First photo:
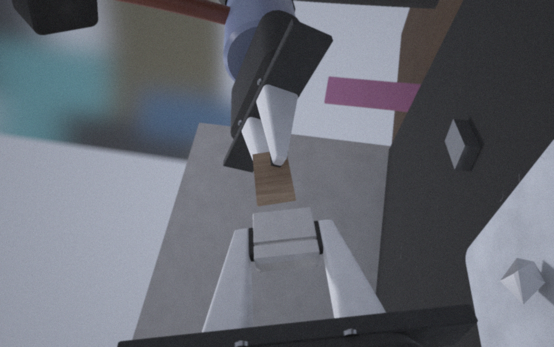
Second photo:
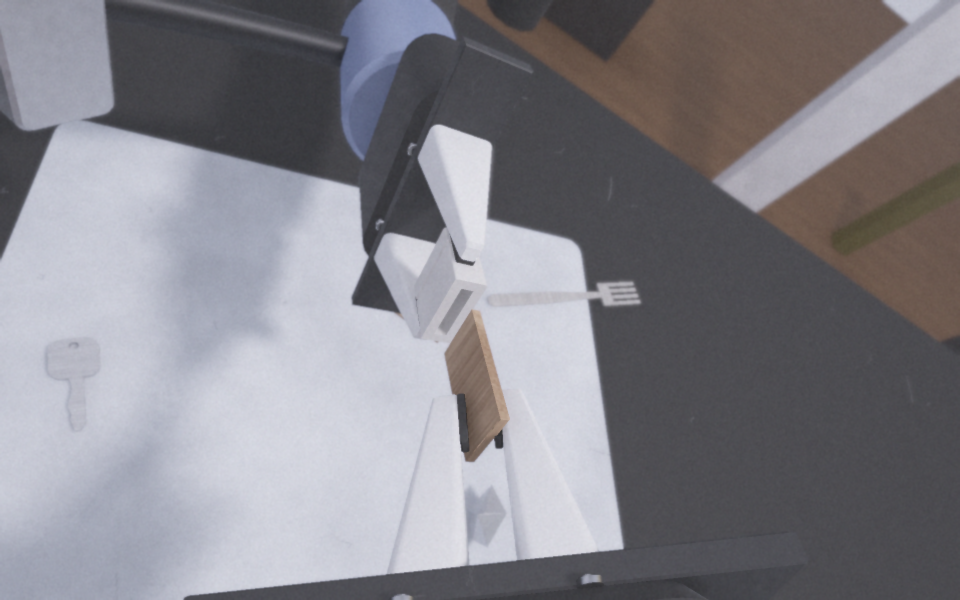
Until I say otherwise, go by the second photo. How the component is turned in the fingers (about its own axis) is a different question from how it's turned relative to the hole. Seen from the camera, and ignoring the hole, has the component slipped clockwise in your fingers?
Yes

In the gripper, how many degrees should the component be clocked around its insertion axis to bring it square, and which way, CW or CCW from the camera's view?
30° CCW

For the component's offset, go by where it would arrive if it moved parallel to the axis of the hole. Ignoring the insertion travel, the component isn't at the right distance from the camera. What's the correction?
Move it farther from the camera.

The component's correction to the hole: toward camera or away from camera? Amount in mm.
Away from camera, 1.8 mm.

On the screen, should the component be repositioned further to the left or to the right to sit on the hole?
It should be repositioned further to the left.

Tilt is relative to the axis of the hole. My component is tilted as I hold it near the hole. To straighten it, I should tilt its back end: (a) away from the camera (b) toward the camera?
a

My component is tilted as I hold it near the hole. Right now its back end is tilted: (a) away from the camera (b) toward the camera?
b
